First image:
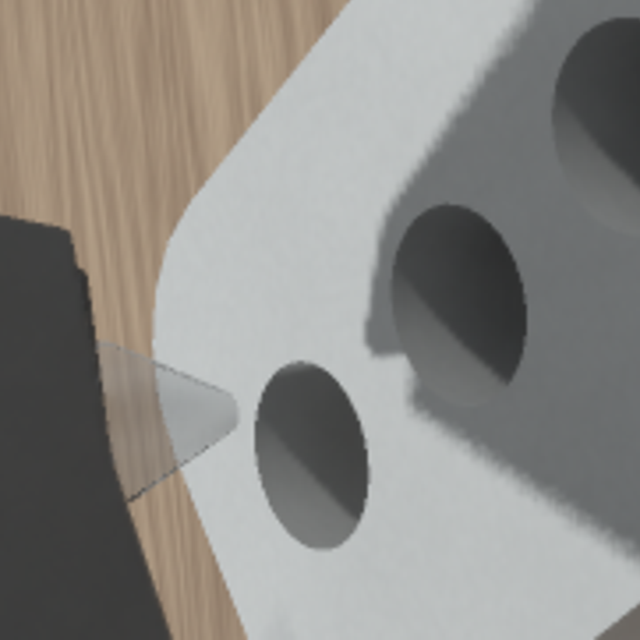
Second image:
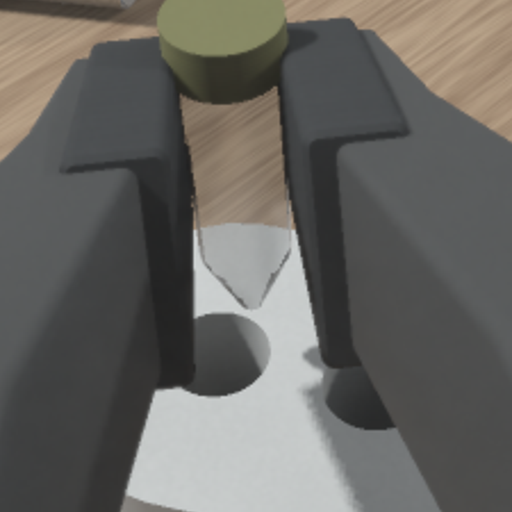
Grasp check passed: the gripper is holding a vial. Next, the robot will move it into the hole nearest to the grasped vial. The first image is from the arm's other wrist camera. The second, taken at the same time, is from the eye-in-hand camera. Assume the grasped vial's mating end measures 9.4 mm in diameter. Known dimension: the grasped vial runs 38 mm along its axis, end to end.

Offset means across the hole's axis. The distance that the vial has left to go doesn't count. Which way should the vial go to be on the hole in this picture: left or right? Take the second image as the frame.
left
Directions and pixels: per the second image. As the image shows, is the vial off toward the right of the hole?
Yes
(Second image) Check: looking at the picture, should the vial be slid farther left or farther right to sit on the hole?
Farther left
